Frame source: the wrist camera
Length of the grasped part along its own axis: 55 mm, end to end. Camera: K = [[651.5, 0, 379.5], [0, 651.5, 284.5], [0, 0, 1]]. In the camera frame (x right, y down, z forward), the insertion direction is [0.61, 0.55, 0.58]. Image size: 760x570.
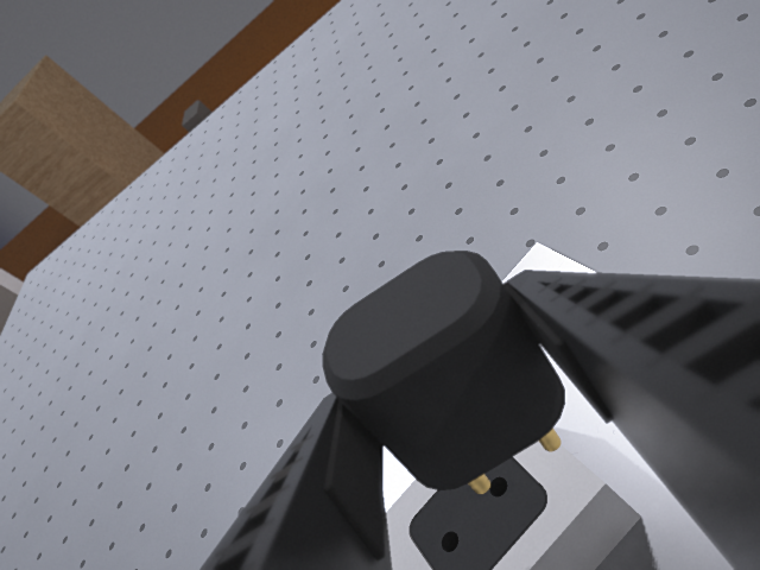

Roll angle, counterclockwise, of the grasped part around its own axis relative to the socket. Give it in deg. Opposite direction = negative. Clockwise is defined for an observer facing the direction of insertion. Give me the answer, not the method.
-14
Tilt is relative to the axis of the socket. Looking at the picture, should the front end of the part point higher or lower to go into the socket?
higher
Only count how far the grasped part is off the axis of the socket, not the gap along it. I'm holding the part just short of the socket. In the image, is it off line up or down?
up
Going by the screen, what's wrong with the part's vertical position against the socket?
It's high
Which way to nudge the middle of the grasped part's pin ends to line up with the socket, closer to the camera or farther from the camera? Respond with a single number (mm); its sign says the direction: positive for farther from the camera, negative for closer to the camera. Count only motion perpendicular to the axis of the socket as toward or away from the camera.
+15
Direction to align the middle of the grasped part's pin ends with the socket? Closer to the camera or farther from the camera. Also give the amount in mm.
farther, 15 mm
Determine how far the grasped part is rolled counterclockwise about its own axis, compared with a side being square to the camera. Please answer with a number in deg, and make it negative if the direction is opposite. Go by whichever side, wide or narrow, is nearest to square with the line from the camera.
-8
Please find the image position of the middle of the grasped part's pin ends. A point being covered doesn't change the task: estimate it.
(517, 465)
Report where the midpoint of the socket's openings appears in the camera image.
(474, 514)
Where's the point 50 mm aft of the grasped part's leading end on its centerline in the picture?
(414, 331)
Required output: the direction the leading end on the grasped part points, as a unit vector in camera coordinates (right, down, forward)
[0.51, 0.66, 0.55]
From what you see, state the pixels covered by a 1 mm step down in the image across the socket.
3.9
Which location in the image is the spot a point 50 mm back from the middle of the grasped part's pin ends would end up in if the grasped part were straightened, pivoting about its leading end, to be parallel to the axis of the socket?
(388, 361)
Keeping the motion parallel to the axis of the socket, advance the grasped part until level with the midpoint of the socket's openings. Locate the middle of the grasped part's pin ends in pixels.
(549, 491)
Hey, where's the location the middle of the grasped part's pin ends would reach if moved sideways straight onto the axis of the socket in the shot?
(439, 491)
